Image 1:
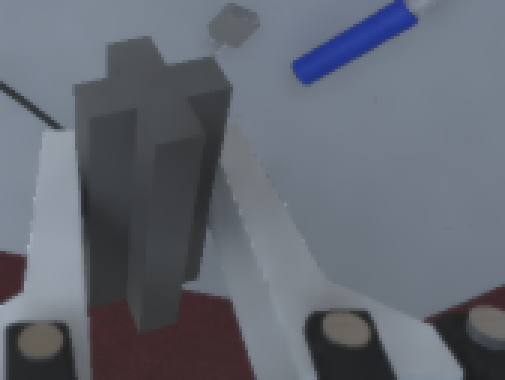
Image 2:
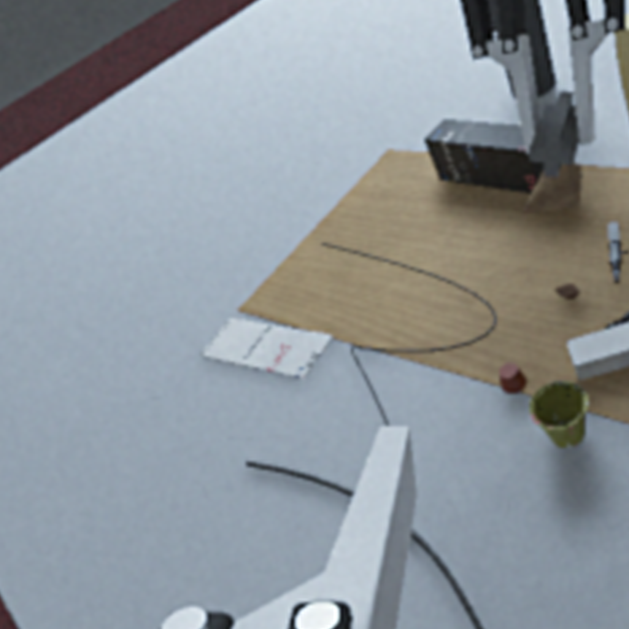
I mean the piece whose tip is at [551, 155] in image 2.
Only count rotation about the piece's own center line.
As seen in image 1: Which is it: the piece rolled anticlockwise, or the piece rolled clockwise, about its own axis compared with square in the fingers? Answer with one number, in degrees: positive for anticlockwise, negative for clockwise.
+14
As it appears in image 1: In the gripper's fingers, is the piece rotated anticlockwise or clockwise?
anticlockwise
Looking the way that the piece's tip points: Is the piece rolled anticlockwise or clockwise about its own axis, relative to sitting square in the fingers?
anticlockwise
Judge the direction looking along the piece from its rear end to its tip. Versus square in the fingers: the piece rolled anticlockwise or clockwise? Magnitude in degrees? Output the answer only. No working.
14° anticlockwise
